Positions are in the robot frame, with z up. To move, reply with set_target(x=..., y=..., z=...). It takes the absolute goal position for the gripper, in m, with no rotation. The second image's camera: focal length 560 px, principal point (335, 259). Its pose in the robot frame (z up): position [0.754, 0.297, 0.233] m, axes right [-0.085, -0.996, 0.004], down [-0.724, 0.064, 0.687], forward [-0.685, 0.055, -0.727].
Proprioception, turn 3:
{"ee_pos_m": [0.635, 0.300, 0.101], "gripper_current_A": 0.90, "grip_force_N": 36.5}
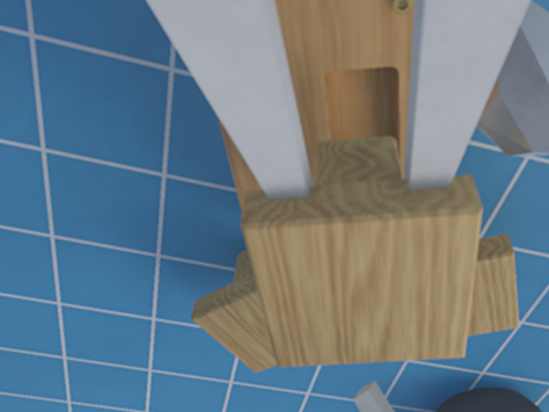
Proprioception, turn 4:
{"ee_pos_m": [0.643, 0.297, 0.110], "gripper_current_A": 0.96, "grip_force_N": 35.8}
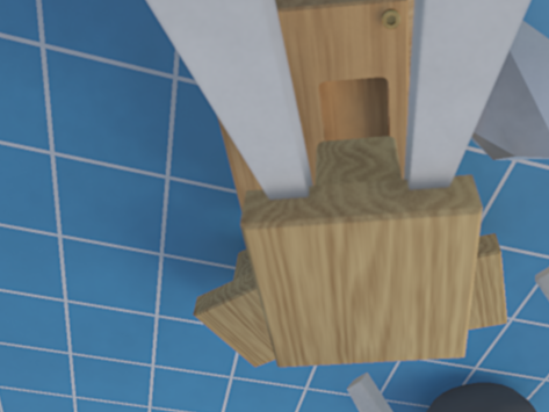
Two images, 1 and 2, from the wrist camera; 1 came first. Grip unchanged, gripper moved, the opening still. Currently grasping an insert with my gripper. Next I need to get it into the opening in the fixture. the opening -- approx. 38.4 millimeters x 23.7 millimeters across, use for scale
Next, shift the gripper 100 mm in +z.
set_target(x=0.643, y=0.297, z=0.210)
